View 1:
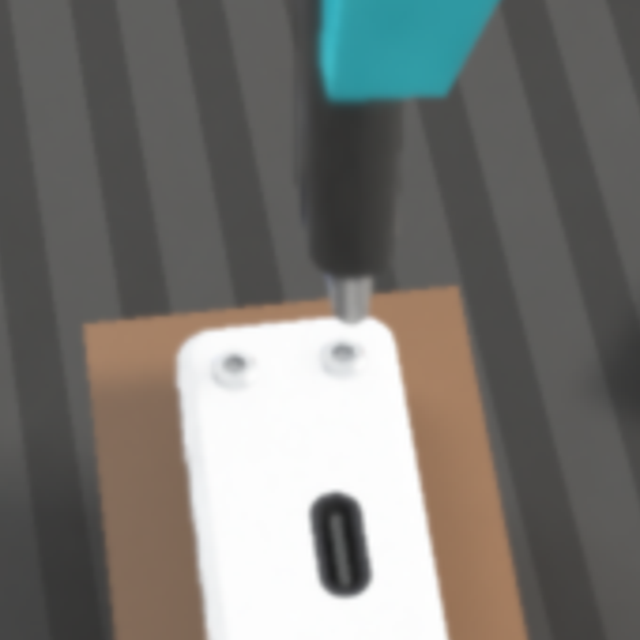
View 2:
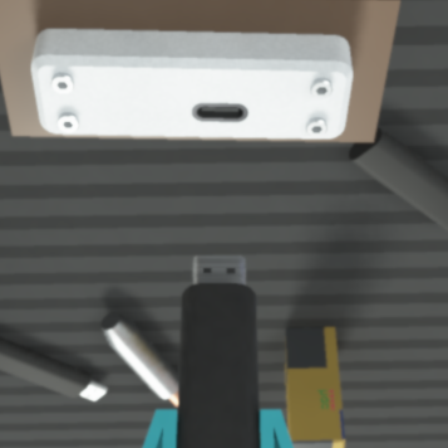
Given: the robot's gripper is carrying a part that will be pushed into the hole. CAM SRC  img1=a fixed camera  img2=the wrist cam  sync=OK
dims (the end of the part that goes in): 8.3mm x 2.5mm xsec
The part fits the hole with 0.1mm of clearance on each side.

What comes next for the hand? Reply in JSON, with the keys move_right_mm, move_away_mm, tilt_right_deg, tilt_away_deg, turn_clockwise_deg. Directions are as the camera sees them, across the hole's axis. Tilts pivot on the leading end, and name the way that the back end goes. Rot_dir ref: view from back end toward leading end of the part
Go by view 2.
{"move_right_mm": 0.0, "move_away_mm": 0.0, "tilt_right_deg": 0, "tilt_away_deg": 0, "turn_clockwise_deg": 1}
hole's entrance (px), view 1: (340, 544)
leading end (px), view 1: (345, 281)
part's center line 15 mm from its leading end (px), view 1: (347, 139)
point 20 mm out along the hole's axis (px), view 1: (343, 400)
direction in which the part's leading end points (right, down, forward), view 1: [0.01, 0.53, 0.85]
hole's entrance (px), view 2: (220, 112)
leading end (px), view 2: (219, 259)
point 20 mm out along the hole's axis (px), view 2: (219, 192)
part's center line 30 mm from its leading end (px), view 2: (218, 426)
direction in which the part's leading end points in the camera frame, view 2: [-0.02, -0.77, 0.64]
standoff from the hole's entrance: 34.5 mm
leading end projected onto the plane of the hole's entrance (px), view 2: (219, 112)
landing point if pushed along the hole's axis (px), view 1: (340, 544)
